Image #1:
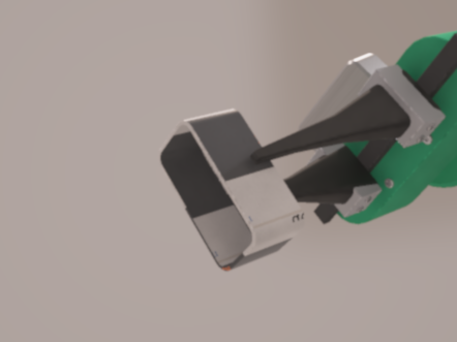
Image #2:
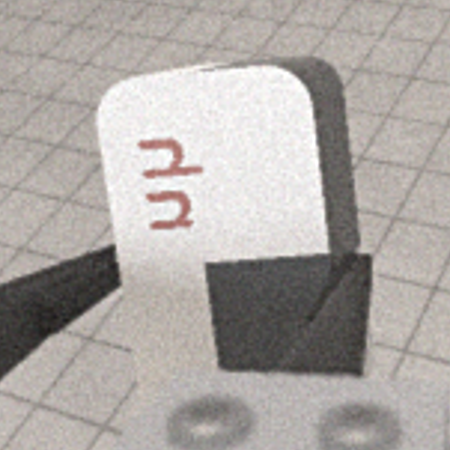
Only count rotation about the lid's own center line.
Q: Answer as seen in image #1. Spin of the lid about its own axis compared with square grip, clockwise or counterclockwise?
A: clockwise
